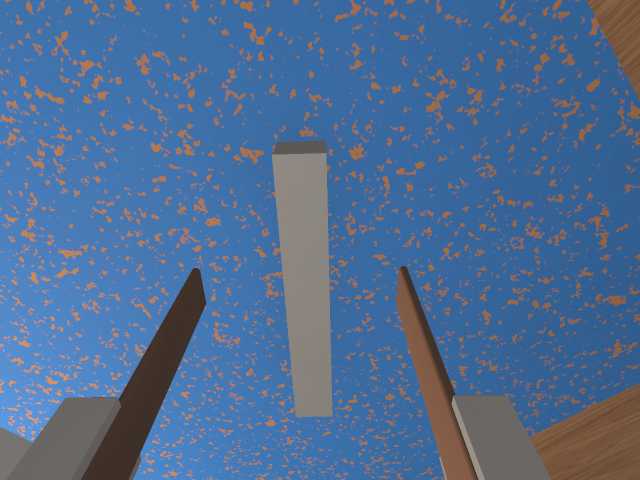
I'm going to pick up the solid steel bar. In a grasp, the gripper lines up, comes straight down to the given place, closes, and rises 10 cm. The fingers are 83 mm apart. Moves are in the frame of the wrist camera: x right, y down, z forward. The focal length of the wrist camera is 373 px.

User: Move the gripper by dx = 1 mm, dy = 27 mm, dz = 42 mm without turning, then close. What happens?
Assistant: It's held firmly, and lifts cleanly.

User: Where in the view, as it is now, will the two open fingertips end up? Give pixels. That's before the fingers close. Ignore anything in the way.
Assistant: [229, 327] and [382, 325]

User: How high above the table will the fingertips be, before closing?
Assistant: 14 mm

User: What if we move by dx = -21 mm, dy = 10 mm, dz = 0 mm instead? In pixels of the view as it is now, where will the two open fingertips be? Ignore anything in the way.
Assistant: [156, 308] and [349, 307]

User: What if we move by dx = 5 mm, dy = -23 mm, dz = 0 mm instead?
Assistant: [214, 232] and [408, 230]
